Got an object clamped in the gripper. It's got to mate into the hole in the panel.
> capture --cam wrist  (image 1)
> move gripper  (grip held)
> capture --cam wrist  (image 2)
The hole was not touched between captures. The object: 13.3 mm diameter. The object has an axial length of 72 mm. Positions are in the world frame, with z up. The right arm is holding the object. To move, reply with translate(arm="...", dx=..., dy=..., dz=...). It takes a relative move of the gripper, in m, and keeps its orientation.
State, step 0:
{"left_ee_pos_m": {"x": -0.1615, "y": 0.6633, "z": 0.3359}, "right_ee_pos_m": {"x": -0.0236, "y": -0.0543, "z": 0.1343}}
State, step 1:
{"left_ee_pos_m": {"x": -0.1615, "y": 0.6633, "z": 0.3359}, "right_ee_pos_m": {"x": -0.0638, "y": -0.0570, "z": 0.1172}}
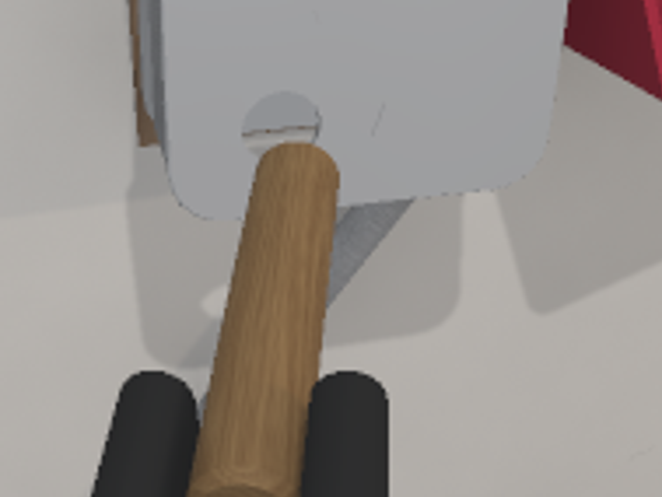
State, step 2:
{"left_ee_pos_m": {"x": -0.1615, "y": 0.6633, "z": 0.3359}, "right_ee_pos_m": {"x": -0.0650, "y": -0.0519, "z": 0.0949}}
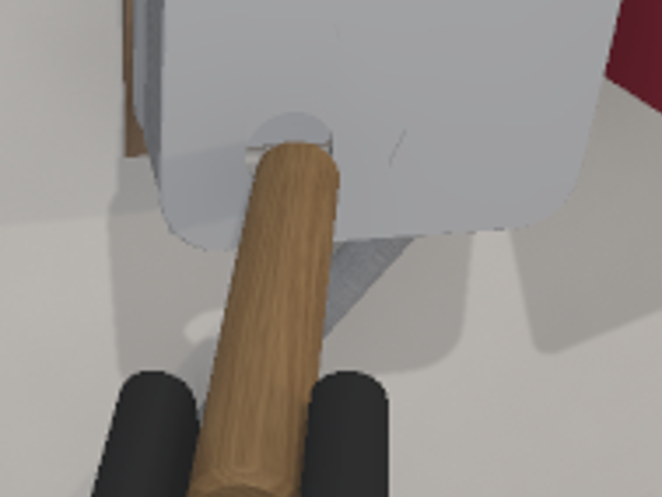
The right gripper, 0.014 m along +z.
translate(arm="right", dx=0.0000, dy=0.0000, dz=0.0140)
